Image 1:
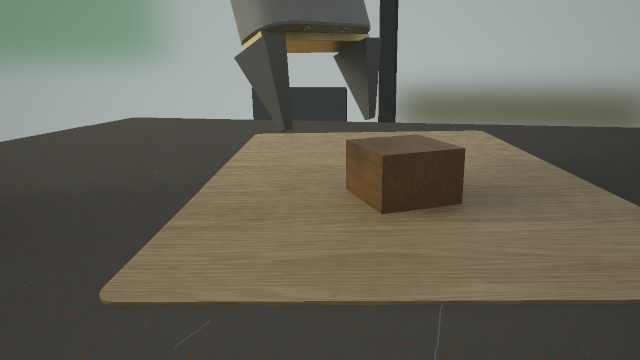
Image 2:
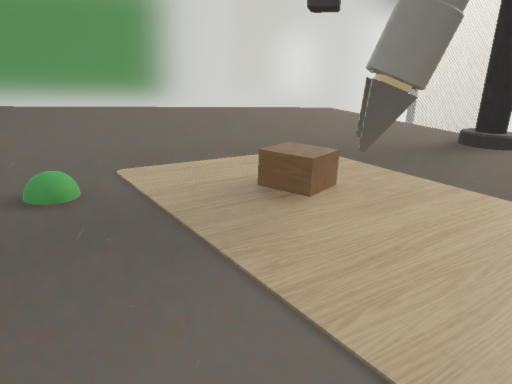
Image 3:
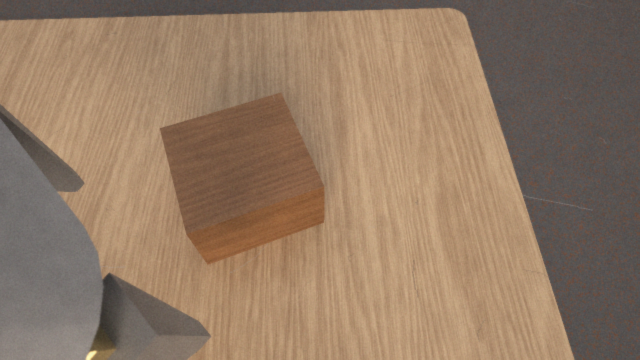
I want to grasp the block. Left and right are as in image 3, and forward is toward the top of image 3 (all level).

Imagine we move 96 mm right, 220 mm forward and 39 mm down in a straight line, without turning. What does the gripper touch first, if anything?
The block
